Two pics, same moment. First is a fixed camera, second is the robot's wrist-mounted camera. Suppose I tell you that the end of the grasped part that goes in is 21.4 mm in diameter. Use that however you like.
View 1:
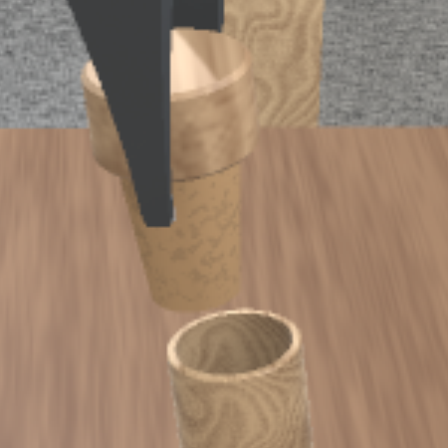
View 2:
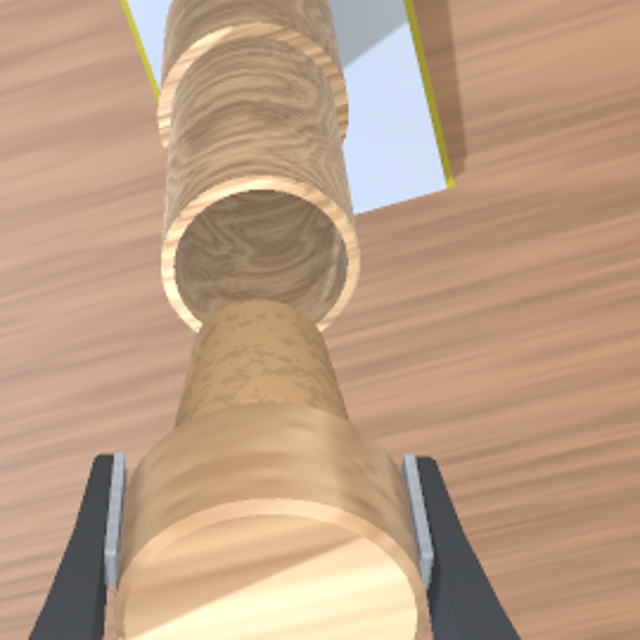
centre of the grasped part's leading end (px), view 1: [196, 289]
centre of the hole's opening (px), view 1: [233, 343]
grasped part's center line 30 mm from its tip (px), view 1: [176, 143]
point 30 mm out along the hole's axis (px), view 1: [216, 200]
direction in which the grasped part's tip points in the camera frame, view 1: [0.07, 0.88, 0.47]
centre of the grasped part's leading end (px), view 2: [258, 358]
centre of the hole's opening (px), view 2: [260, 268]
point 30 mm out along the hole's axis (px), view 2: [267, 407]
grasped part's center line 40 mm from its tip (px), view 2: [268, 582]
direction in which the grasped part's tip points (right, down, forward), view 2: [0.02, -0.62, 0.78]
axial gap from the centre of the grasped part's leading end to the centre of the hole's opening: 11.2 mm
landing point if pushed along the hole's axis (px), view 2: [256, 310]
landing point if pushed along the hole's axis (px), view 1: [203, 341]
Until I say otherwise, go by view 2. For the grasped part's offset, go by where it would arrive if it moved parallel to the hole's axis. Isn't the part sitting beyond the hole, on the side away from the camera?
Yes
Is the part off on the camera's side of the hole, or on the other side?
the other side
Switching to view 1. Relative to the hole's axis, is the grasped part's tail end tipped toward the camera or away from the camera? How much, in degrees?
0°
